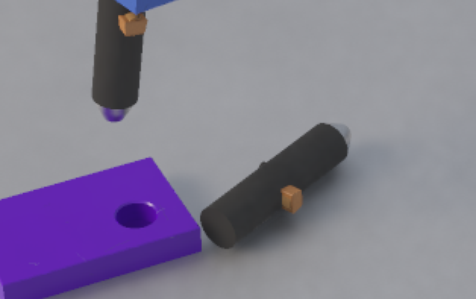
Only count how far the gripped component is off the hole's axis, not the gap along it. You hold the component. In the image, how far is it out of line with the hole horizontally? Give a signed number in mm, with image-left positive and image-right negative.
+4.3 mm
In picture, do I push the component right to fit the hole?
Yes
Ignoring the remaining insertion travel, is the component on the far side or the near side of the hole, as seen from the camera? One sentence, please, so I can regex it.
It is on the far side.
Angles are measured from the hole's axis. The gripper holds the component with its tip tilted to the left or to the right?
The tip is tilted to the left.
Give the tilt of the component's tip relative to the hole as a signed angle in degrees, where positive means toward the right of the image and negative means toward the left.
-8°
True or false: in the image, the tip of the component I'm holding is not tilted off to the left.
False
